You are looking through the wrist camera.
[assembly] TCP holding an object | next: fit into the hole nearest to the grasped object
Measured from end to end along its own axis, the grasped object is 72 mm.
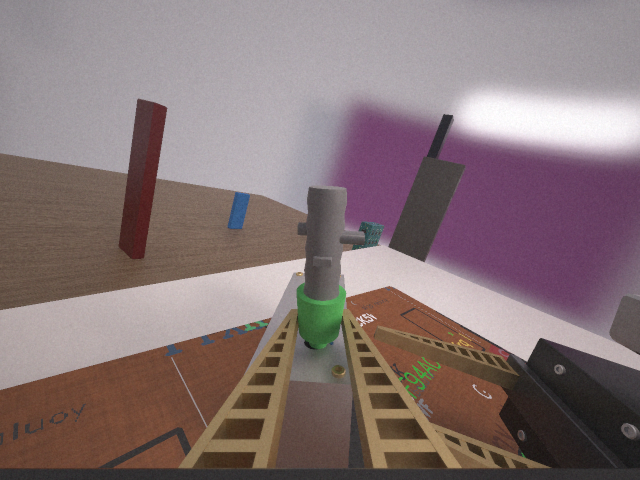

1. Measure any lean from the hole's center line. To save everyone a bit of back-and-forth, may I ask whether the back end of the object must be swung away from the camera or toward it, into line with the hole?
Away

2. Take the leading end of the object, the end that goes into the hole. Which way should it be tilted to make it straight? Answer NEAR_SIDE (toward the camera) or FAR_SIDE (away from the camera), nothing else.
NEAR_SIDE

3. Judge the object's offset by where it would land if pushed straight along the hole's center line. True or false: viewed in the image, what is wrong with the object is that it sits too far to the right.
True

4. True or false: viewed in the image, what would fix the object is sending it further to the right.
False

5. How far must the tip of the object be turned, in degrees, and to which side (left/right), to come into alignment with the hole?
2 degrees, right

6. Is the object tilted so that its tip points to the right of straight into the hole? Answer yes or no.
no
